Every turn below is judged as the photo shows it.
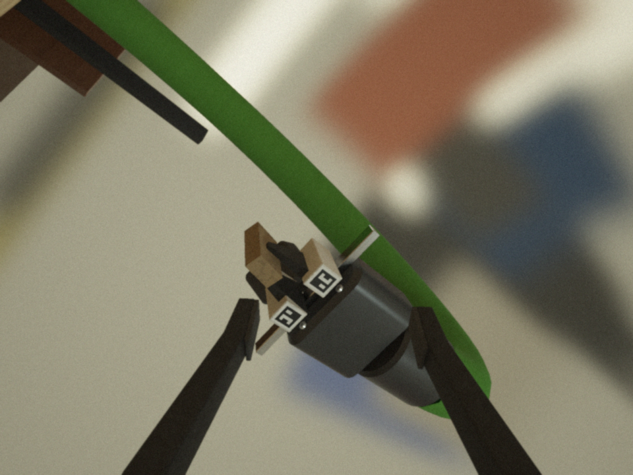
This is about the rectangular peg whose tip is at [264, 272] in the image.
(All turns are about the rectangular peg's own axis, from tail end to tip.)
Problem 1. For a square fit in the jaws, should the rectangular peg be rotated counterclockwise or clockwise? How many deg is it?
Counterclockwise, 12 degrees
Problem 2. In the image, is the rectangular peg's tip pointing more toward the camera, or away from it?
Toward
